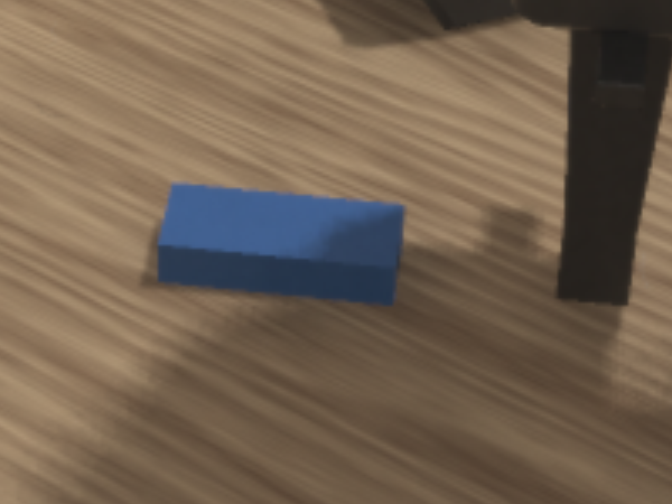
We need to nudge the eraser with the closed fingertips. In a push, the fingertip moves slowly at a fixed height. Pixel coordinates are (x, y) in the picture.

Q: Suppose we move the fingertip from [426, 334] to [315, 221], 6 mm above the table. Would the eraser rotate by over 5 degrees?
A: Yes.
